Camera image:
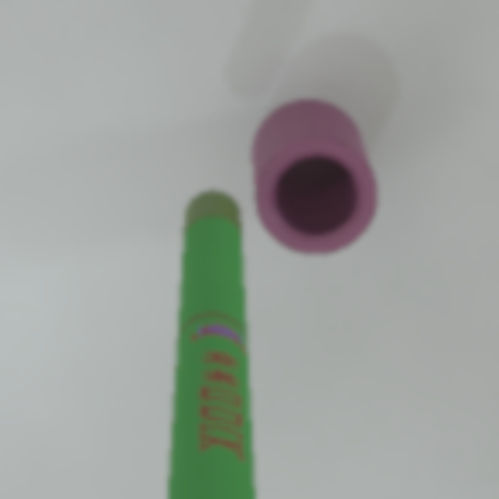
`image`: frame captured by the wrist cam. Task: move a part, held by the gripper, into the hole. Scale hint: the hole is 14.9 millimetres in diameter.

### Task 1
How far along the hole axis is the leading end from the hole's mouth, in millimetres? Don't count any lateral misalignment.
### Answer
7 mm
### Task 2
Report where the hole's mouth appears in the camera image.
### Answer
(316, 198)
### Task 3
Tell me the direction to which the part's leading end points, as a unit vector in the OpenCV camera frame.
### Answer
[0.00, -0.28, 0.96]
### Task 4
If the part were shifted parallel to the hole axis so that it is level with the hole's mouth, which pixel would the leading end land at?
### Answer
(212, 202)
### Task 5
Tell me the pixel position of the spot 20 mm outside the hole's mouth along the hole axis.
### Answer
(324, 236)
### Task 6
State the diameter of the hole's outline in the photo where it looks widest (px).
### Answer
85 px
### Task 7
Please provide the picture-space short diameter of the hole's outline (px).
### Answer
80 px
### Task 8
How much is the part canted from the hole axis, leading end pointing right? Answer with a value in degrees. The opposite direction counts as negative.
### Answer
0
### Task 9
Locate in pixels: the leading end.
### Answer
(212, 215)
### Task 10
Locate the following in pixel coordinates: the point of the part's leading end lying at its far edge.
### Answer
(215, 236)
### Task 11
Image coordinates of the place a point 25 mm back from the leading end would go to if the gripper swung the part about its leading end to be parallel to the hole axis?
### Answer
(212, 267)
